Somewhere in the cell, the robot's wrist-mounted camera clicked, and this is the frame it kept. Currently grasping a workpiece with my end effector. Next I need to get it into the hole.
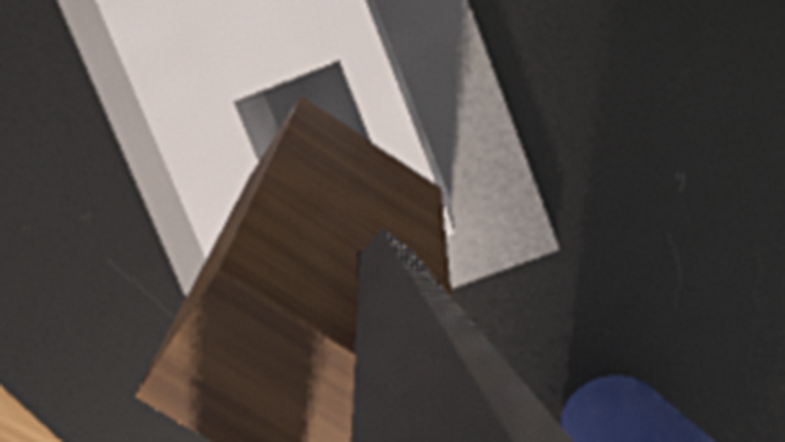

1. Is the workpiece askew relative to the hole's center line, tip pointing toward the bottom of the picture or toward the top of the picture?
up

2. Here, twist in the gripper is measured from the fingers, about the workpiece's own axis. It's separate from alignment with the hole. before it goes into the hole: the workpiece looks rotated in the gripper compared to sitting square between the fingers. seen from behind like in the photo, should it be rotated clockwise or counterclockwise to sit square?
clockwise

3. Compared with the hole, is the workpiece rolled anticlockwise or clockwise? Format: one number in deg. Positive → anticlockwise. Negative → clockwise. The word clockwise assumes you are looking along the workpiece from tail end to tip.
34

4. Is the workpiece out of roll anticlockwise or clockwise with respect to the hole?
anticlockwise

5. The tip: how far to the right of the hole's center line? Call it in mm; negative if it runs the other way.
7.8

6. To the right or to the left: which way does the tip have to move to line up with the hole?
left
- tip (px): [345, 180]
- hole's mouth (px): [318, 161]
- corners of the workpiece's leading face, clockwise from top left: [301, 95], [441, 187], [387, 261], [250, 174]
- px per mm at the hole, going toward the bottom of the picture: 5.0

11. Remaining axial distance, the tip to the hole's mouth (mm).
Can't tell exactly from nearly end-on: about 18 to 39 mm. A side view would settle it.
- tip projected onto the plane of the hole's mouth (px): [357, 159]
